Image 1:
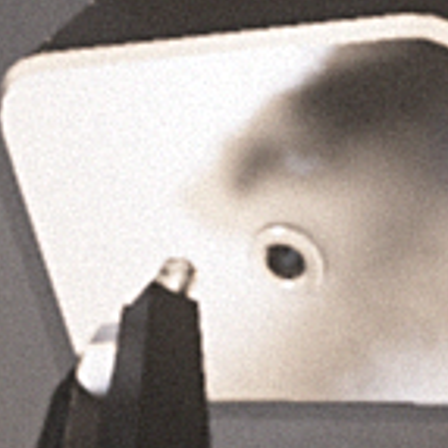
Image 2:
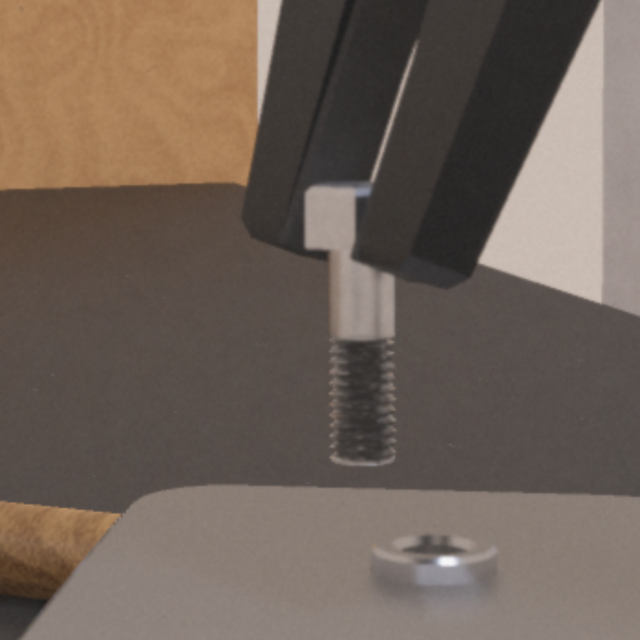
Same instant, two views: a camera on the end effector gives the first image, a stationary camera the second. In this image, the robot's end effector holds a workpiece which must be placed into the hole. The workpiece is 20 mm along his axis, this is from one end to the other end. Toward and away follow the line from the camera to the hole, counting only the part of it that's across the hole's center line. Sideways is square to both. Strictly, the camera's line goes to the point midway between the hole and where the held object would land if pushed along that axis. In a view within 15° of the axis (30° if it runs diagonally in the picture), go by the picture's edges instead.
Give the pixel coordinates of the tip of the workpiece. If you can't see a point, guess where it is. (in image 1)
(181, 271)
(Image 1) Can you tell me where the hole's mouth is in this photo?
(283, 265)
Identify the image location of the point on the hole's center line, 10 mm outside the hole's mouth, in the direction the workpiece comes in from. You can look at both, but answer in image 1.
(256, 313)
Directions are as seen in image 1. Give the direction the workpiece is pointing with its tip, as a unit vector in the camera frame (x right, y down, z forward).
[0.30, -0.36, 0.88]
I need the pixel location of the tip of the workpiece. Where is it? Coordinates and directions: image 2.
(363, 460)
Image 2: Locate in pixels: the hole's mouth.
(434, 544)
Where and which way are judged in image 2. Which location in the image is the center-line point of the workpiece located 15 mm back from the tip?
(361, 258)
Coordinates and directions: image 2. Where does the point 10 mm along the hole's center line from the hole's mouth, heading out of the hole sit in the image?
(434, 416)
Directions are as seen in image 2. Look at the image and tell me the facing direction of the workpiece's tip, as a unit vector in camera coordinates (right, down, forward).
[0.01, 1.00, 0.02]
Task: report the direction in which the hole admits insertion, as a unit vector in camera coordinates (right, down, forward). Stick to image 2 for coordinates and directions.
[0.00, 1.00, 0.06]
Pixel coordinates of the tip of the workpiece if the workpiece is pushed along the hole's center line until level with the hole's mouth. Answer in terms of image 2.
(363, 570)
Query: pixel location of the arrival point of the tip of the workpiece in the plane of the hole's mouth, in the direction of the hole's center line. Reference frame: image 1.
(206, 234)
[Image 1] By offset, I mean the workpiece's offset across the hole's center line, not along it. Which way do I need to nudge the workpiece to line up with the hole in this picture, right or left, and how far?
Right, 10 mm
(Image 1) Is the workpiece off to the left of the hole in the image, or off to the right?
It's off to the left.
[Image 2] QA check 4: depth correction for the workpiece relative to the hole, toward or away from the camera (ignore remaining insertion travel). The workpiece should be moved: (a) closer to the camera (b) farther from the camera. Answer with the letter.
b
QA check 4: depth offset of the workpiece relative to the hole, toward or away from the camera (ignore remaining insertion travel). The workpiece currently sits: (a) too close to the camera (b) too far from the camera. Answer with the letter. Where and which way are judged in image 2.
a
